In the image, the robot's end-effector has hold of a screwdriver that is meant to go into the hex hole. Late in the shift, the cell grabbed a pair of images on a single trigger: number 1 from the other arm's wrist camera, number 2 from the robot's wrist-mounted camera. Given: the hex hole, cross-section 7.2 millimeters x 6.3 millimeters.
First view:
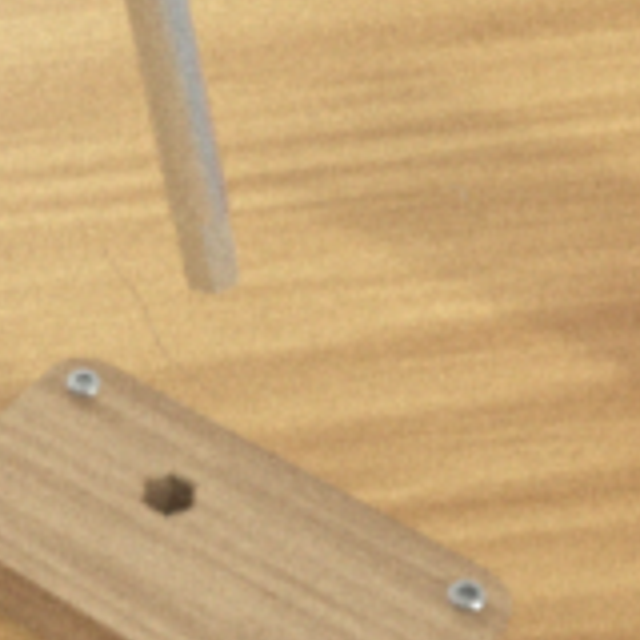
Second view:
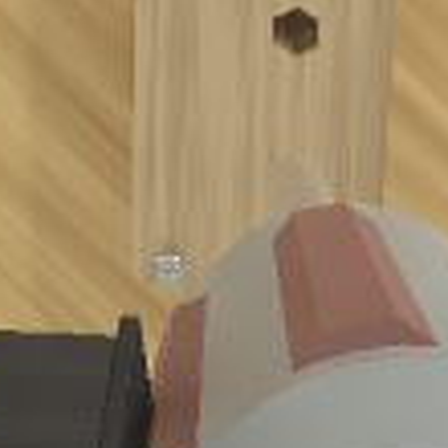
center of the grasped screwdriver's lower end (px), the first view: [214, 281]
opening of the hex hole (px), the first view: [168, 492]
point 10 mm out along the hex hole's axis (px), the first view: [174, 442]
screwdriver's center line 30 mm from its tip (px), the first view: [169, 60]
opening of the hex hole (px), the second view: [295, 33]
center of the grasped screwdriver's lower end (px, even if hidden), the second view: [293, 181]
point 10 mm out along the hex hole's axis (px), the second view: [295, 59]
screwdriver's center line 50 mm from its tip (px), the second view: [316, 263]
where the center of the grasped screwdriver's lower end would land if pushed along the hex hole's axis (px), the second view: [294, 53]
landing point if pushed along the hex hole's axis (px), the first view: [189, 503]
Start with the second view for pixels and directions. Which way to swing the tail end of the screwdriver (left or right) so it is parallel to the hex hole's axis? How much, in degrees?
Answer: left, 2°
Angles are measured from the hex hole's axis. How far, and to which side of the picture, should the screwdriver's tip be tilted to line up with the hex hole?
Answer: 2° to the right
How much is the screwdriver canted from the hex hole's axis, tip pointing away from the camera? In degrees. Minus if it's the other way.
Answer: +18
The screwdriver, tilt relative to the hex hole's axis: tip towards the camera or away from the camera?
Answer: away
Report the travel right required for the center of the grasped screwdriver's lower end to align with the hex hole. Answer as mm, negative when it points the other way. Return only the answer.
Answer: +0.1
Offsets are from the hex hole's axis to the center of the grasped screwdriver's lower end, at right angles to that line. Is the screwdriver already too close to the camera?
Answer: No
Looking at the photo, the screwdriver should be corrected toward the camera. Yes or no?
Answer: Yes
